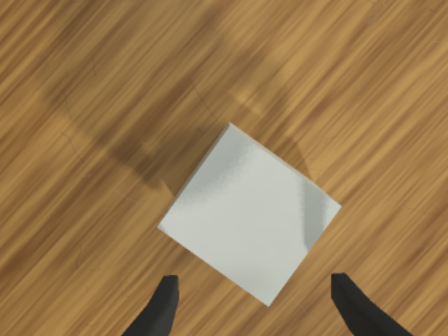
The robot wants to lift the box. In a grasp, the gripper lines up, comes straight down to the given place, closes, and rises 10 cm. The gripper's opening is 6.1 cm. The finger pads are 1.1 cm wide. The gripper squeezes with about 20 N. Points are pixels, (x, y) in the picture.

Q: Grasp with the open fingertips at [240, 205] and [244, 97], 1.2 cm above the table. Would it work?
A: No.
